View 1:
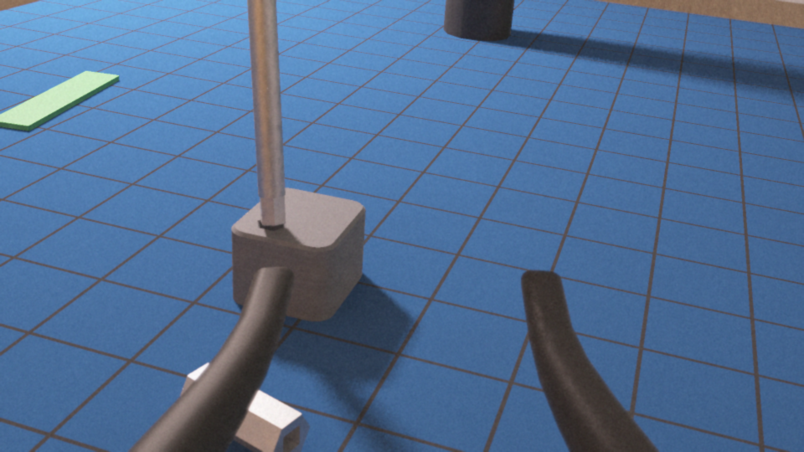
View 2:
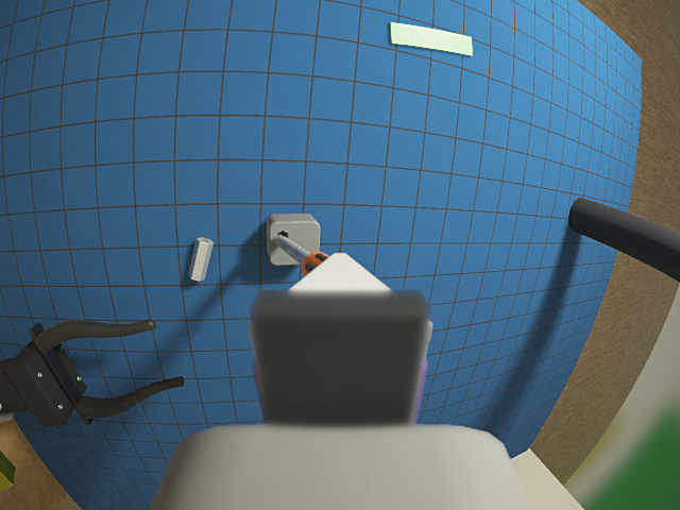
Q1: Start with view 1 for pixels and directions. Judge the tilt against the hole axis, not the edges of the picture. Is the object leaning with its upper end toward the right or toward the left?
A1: Its upper end is leaning toward the left.
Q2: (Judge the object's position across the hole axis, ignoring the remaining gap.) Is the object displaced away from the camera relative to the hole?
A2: No
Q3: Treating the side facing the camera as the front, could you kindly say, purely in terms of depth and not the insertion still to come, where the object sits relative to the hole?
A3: In front of it
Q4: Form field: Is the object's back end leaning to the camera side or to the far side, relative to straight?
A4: The back end leans 10° to the far side.
